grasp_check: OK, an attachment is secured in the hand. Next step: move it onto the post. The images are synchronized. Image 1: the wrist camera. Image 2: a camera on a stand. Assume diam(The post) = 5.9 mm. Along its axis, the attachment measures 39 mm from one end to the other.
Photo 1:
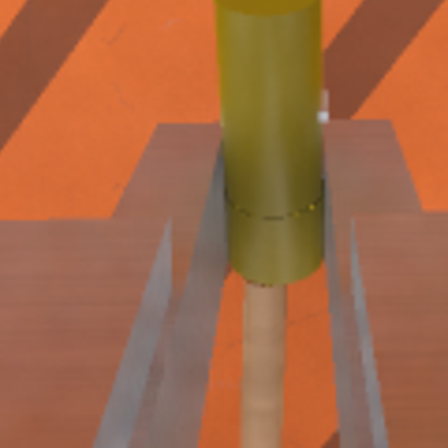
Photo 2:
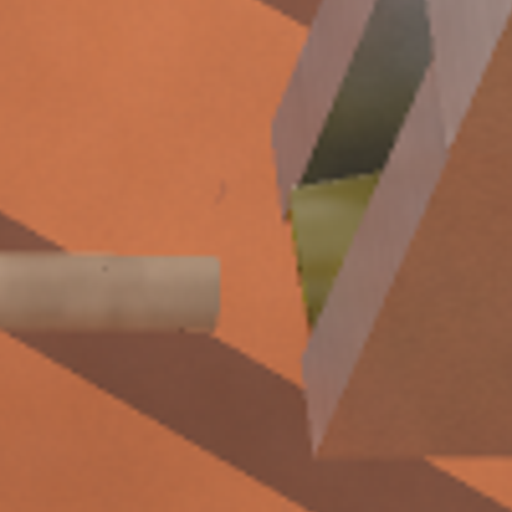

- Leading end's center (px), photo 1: [276, 254]
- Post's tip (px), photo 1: [266, 277]
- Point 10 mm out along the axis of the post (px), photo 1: [268, 208]
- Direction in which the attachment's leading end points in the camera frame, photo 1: [0.02, 0.85, 0.52]
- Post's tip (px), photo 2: [214, 293]
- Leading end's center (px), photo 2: [302, 269]
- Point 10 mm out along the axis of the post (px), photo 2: [341, 294]
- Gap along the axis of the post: 5.9 mm
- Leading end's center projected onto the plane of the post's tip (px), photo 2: [226, 269]
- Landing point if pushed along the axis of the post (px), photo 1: [275, 295]

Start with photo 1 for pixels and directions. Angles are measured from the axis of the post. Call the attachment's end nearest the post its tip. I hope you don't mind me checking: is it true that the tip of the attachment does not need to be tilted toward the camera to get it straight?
No

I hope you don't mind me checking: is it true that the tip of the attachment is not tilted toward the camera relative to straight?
Yes

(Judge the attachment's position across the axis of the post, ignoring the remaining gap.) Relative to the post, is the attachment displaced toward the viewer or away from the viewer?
Toward the viewer

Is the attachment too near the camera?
Yes

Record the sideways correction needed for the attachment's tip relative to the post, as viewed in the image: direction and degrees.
Left, 3.0°

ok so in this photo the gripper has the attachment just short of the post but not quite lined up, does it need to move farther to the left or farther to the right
farther to the left

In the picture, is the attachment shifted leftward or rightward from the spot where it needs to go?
It's shifted rightward.

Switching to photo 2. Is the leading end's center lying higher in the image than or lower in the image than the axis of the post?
Higher

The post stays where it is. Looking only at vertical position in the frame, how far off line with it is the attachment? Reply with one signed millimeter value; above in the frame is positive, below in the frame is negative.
+1.9 mm
